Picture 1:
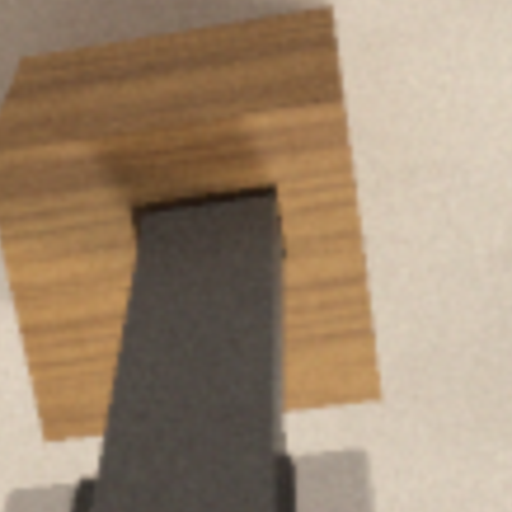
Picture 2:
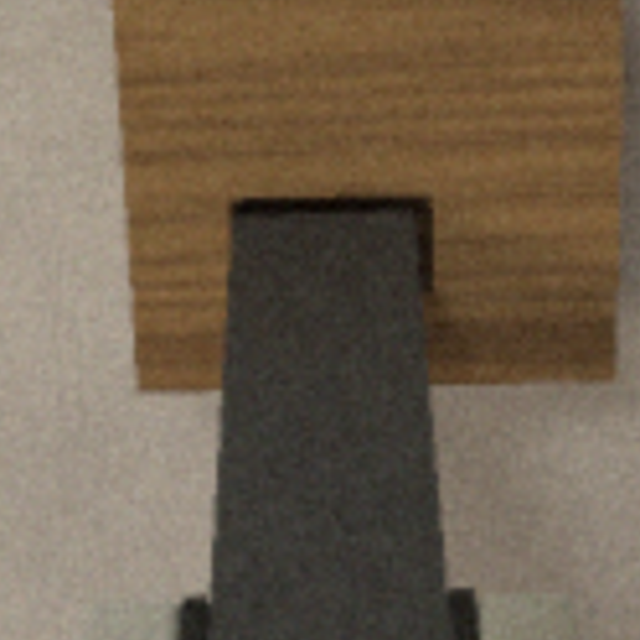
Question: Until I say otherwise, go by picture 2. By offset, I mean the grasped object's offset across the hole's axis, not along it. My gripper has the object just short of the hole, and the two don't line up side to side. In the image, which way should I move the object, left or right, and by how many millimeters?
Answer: Right, 0.8 mm
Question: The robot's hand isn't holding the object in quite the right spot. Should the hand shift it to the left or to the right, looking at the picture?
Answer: It should shift it to the right.
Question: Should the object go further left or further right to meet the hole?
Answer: right
